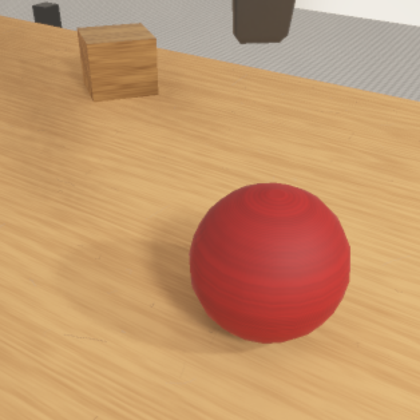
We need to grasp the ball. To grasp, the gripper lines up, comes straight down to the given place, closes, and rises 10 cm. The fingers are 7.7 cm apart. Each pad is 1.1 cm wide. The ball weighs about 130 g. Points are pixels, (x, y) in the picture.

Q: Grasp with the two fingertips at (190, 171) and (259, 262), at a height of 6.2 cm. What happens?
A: It slips out of the fingers as they lift.
